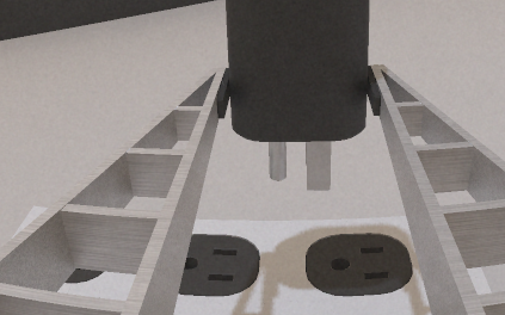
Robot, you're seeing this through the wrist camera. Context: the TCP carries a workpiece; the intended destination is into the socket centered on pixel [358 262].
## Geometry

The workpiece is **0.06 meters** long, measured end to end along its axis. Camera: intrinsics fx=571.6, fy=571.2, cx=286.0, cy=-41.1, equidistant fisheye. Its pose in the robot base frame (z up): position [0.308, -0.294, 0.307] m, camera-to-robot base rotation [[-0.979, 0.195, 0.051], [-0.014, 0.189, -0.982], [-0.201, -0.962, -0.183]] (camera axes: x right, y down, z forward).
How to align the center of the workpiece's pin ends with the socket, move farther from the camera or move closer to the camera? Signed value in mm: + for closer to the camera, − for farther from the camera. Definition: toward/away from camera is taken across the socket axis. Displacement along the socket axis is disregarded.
-5.2

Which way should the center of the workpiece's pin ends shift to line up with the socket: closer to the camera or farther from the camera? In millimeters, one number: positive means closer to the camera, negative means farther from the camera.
-5.2

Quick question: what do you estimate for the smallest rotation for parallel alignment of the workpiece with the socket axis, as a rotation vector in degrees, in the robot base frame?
[0, 0, 0]

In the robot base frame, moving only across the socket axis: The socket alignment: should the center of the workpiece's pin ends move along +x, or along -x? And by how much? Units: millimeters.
18.1 mm -x

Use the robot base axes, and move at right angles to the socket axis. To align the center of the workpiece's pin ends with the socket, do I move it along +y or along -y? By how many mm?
4.0 mm -y

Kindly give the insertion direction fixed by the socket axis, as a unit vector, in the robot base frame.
[0.18, 0.00, -0.98]

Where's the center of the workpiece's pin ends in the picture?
(299, 177)

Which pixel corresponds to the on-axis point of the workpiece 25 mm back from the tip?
(298, 97)

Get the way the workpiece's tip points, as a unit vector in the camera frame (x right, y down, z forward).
[0.02, 0.98, 0.19]

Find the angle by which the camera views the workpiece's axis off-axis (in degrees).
57

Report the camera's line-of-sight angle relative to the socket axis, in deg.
49

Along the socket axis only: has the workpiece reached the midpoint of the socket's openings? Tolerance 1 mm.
No

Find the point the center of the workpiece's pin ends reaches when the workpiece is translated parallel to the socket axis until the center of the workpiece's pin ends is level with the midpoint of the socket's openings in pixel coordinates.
(300, 272)
